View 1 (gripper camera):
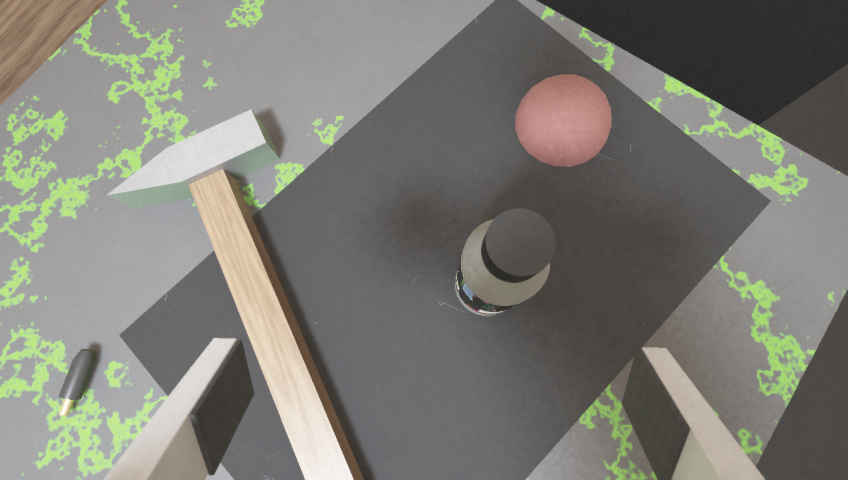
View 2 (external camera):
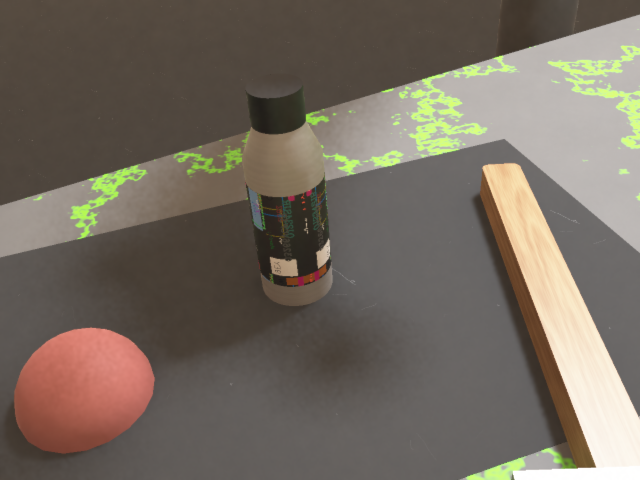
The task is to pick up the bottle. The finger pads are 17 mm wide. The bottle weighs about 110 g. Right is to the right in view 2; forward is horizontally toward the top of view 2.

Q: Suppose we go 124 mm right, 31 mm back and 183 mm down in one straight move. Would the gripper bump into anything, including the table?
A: Yes.
